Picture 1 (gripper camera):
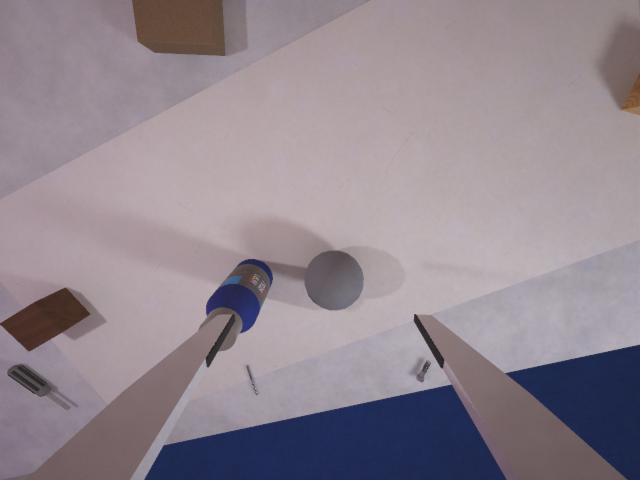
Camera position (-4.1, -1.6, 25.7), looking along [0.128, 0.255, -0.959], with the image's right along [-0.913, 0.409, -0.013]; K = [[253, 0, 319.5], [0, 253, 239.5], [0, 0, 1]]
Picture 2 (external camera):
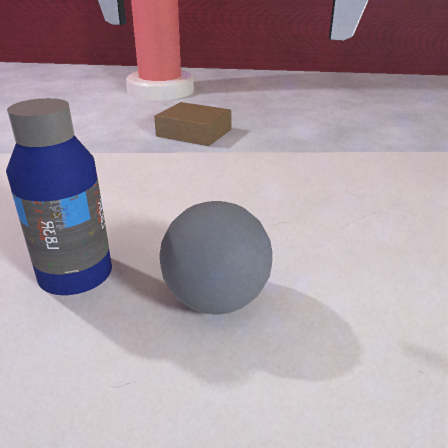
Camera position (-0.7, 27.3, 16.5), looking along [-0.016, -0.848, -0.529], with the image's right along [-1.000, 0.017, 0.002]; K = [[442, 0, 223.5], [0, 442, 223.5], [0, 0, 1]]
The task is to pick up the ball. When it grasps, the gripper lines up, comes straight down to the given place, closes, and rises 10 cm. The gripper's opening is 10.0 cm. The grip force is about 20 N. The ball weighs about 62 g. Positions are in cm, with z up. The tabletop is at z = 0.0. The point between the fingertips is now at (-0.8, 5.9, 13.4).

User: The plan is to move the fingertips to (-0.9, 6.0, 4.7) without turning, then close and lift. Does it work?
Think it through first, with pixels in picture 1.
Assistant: Open fingertips: (269, 261) and (381, 261)
Their height above the table: 4.7 cm
Way in: clear.
Between the pads: nothing. They close 0.1 cm to the side of it.
Answer: No

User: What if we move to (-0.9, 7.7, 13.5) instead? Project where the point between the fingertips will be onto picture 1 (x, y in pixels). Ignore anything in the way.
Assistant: (338, 344)

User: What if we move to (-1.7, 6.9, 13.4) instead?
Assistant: (345, 325)

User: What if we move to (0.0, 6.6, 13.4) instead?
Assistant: (316, 332)

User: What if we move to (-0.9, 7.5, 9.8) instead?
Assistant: (334, 305)

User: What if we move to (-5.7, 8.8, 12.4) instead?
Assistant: (417, 319)

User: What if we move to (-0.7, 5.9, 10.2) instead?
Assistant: (322, 290)

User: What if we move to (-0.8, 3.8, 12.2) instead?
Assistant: (309, 276)

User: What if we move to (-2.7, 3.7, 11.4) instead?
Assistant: (338, 259)
